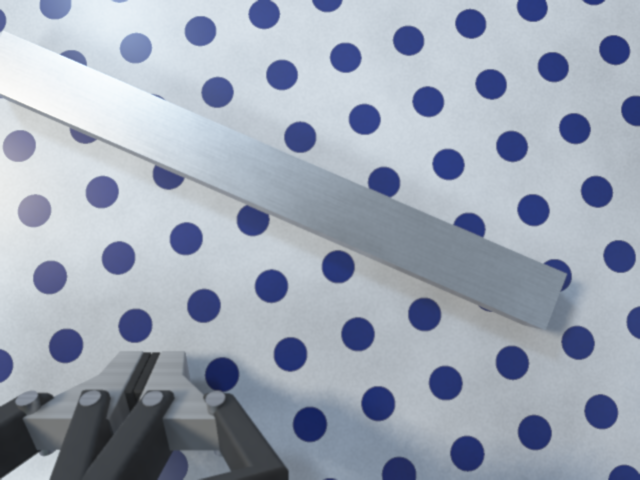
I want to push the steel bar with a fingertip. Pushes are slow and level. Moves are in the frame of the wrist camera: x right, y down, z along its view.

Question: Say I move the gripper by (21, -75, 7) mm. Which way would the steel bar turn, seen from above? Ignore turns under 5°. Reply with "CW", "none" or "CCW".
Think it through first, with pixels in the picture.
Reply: The push goes from (155, 365) to (234, 115).
In the picture, it goes mostly up.
The center of mass is at (270, 181).
The push's line passes left of the center of mass.
Pushing up, left of the center of mass, turns it clockwise.
Answer: CW
